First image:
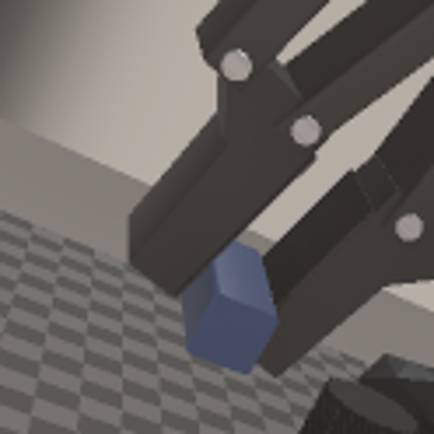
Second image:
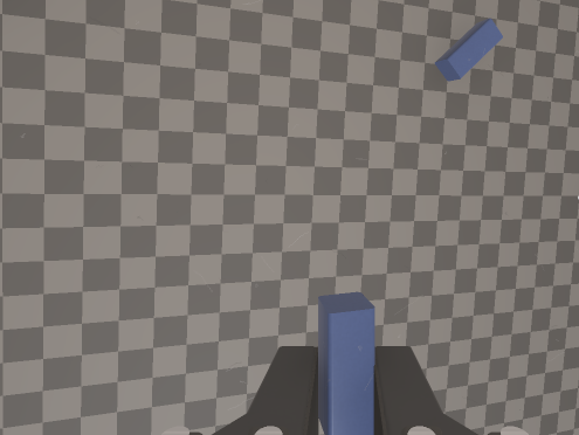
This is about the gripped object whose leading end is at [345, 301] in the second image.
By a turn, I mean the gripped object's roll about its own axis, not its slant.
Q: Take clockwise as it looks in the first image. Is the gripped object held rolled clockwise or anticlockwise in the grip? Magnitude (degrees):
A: anticlockwise, 17°
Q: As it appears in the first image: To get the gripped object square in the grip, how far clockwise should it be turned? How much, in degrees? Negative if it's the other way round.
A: +17
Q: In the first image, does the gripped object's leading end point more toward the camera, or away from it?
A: toward
